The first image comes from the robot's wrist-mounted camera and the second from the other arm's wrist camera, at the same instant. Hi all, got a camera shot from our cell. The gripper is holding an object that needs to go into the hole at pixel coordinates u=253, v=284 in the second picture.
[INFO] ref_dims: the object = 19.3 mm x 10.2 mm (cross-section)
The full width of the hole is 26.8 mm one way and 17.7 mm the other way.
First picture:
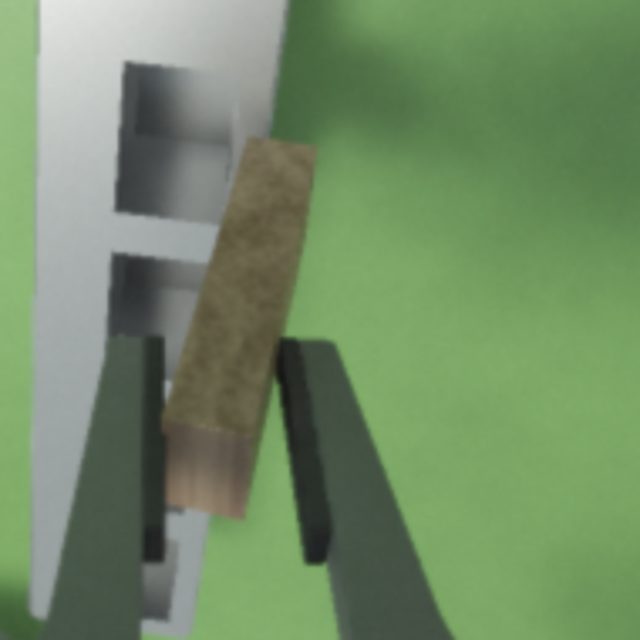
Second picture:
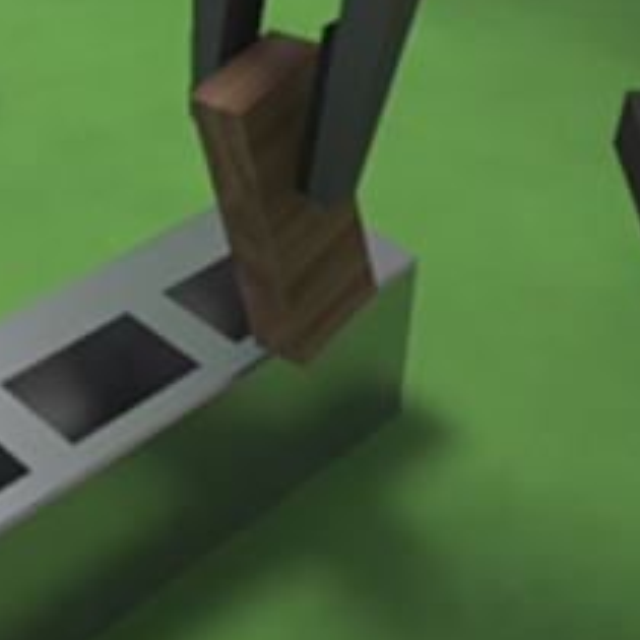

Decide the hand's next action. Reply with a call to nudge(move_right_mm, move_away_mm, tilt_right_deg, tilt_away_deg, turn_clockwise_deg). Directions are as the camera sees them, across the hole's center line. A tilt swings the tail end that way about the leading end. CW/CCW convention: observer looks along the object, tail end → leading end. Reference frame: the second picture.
nudge(-10.9, 12.4, 15, 6, 3)

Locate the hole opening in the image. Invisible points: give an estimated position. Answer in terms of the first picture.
[174, 146]

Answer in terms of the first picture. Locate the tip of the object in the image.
[278, 188]

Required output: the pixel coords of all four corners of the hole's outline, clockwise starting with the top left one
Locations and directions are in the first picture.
[122, 60], [242, 74], [222, 226], [113, 212]

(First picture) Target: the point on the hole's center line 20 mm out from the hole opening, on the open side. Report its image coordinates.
[161, 217]

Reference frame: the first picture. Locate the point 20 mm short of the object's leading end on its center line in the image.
[252, 288]

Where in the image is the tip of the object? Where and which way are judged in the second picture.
[317, 318]

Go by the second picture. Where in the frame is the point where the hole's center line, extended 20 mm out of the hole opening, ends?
[260, 184]

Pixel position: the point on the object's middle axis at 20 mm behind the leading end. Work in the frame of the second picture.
[293, 220]

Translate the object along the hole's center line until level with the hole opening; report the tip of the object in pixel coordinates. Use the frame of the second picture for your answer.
[315, 339]

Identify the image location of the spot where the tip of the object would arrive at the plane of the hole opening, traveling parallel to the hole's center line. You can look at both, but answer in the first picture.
[278, 174]
